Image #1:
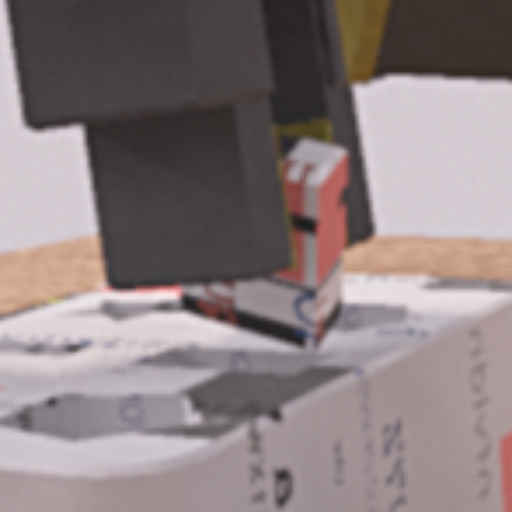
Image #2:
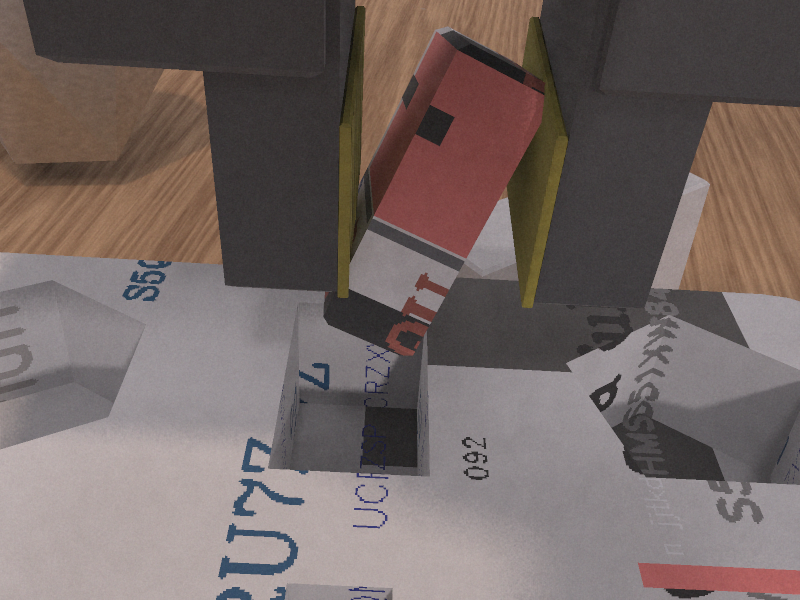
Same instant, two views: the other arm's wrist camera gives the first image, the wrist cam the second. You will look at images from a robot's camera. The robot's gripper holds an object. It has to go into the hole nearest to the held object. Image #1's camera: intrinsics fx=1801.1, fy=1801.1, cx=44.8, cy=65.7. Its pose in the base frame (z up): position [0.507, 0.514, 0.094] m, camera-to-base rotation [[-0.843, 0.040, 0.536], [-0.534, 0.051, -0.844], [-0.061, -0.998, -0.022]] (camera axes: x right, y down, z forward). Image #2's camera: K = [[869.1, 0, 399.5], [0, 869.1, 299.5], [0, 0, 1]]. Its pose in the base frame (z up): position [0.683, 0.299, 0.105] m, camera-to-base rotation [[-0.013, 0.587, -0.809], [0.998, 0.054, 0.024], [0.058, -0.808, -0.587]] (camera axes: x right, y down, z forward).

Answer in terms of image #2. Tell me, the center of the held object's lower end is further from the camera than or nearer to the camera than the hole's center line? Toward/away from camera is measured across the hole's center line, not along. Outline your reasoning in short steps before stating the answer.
Image #2: leading end at (362, 303), hole at (356, 379)
Image #1: leading end at (260, 318), hole at (231, 359)
Let g be the gap along the axis, d the offset away from image #2's camera, and s the offset to the right in image #2
s ≈ 0.3 mm
In image #2 it looks 7.6 mm out along the axis: 0.75 g + 0.66 d = 7.6
In image #1 it looks 5.2 mm out along the axis: 0.98 g - 0.08 d - 0.17 s = 5.2
Solving: g = 5.8 mm, d = 5.0 mm
So: Further
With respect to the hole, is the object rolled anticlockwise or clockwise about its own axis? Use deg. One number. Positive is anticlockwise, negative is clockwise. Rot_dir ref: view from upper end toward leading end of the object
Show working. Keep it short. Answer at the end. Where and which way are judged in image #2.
Across its leading end, its midline runs from (330, 289) to (394, 317)
Matched to the hole, that would run from (330, 289) to (394, 317)
So it's rolled about 0°
So: 0
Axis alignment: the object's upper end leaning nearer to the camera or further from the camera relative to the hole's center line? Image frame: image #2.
Further
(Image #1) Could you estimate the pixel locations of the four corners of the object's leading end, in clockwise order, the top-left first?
(212, 286), (333, 321), (311, 351), (189, 314)
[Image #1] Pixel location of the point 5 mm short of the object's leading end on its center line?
(260, 287)
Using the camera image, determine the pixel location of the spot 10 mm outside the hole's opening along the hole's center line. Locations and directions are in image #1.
(226, 285)
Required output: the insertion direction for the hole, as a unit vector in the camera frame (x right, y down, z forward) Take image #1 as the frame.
[0.06, 1.00, 0.02]
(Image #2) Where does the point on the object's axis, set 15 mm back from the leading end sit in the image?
(431, 171)
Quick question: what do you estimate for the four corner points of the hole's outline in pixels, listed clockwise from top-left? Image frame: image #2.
(298, 302), (426, 309), (429, 476), (267, 468)
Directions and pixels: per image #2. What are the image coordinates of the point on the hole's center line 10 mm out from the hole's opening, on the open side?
(359, 298)
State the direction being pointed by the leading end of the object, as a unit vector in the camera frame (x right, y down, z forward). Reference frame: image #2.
[-0.45, 0.84, 0.31]
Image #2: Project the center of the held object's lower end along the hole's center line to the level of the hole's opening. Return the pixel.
(361, 348)
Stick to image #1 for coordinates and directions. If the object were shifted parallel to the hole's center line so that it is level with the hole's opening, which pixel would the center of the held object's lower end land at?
(263, 361)
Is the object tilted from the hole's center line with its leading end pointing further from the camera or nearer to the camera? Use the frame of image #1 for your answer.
Further
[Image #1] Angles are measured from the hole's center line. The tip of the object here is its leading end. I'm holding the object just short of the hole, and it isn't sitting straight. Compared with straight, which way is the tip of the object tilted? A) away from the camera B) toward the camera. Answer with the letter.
A
